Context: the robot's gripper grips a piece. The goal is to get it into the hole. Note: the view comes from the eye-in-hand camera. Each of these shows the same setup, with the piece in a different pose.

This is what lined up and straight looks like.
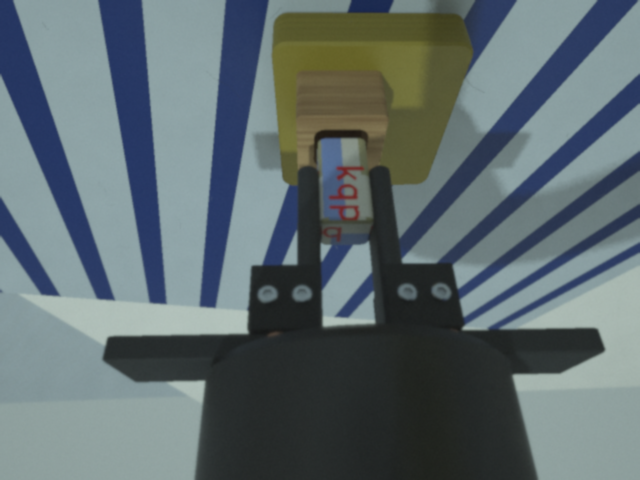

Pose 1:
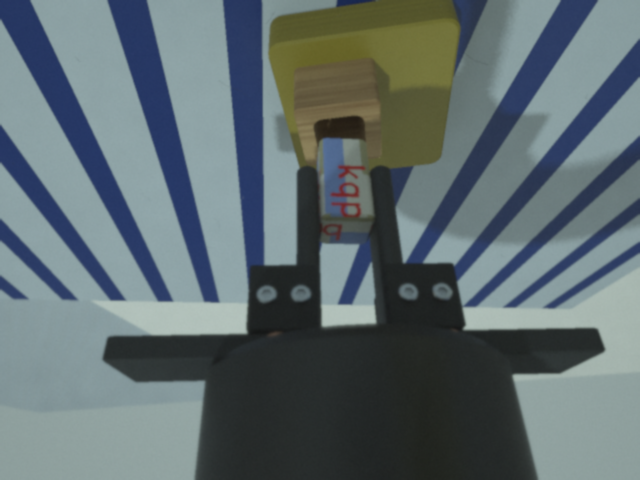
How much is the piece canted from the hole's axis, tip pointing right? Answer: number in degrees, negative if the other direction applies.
0
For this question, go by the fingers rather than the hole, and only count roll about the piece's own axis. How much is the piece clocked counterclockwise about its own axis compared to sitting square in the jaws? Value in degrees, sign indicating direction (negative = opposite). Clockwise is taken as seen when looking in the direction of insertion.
-3
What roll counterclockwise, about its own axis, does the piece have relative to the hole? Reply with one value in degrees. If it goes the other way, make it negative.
-13
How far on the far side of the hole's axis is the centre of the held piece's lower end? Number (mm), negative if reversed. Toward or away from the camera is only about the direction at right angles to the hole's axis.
-4
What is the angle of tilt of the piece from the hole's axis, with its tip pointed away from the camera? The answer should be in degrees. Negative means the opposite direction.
3
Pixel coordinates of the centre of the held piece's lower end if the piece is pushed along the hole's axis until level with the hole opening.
(339, 128)
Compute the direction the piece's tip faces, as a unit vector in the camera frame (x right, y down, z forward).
[-0.02, -0.83, 0.55]

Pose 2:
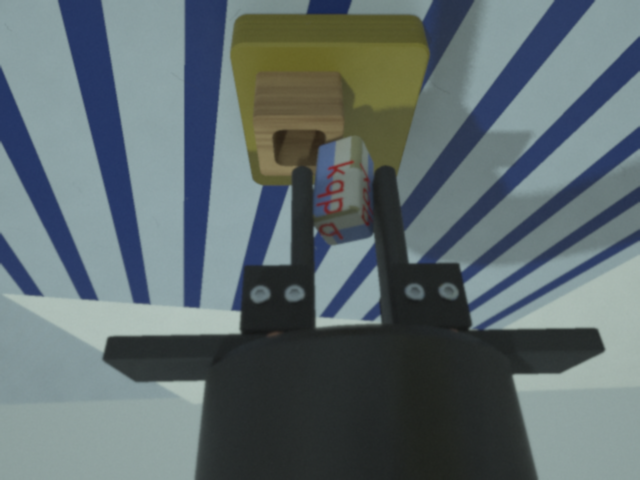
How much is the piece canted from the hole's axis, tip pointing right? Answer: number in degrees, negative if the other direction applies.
6
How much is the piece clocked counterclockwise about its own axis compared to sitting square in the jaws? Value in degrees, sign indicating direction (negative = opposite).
26
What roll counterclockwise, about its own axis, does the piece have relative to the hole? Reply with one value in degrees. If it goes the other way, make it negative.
26
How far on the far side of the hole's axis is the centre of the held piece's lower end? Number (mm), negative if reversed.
1
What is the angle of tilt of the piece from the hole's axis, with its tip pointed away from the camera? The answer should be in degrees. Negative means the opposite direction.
7
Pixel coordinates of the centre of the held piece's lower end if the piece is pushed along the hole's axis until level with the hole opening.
(345, 148)
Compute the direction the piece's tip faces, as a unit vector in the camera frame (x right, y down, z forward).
[0.08, -0.79, 0.61]
